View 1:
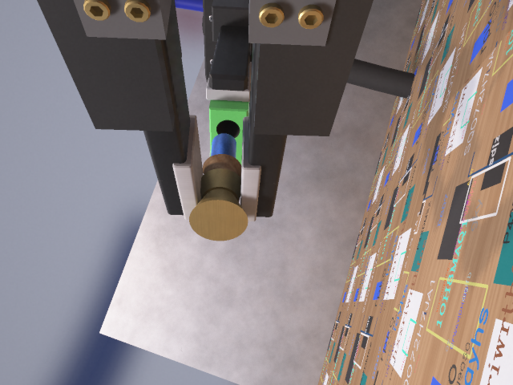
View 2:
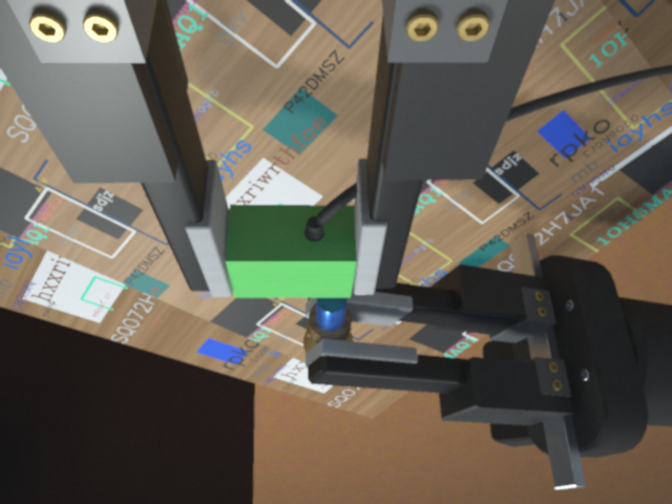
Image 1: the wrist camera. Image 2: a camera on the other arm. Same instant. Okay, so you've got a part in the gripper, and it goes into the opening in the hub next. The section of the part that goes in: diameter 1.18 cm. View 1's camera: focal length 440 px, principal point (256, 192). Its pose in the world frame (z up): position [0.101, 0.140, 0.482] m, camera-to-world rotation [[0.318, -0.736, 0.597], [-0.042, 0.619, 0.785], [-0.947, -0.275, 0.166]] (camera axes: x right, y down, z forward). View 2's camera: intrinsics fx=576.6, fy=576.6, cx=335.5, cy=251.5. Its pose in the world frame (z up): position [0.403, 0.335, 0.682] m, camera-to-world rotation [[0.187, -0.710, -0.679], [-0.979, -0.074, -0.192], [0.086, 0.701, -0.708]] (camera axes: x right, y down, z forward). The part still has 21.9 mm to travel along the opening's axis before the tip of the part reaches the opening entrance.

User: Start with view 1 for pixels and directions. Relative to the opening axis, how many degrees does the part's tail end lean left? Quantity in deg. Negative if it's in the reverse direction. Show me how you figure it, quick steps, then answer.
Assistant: Tip at (224, 143)
50 mm back along its center line: (219, 216)
If it were straight, that would be at (214, 218)
The difference has a component of 4.7 px right
At about 2.51 px/mm, that's 4.7 / 2.51 = 1.9 mm
Its tail end leans asin(1.9 / 50) = 2° that way, so its tip points left
Answer: -2
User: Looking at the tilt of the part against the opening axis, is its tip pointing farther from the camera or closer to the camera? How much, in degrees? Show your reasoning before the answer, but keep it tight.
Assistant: If it were straight, the part would be seen about 37° from end-on
It's seen about 36° from end-on
Its tail end leans 37 - 36 = 1° closer to the camera, so its tip points farther from the camera
Answer: Farther, 1°
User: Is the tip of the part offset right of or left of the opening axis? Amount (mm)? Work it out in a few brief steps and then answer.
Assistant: Tip at (224, 143), opening at (228, 129)
Gap along the axis ≈ 21.9 mm
Pushed straight in, it lands at (227, 117)
Its miss has a component of 1.9 px left
Scale that way ≈ 1.91 px/mm
Offset = 1.9 / 1.91 = 1.0 mm
Answer: Left, 1.0 mm
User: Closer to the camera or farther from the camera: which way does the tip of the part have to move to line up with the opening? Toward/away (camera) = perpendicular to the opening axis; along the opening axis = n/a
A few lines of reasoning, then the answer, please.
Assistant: View 1: tip at (224, 143), opening at (228, 129)
View 2: tip at (331, 299), opening at (312, 272)
Let g be the gap along the axis, d the offset away from view 1's camera, and s the offset to the right in view 1
s ≈ -1.0 mm
In view 1 it looks 6.4 mm out along the axis: 0.58 g + 0.82 d = 6.4
In view 2 it looks 7.7 mm across the axis (right is positive): -0.99 d - 0.15 s = 7.7
Solving: g = 21.8 mm, d = -7.6 mm
Answer: Farther
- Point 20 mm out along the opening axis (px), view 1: (225, 153)
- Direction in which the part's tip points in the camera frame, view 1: [-0.01, -0.67, 0.74]
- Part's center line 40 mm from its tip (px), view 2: (329, 333)
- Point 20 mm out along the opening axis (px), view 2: (311, 296)
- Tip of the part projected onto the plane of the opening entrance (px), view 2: (334, 272)
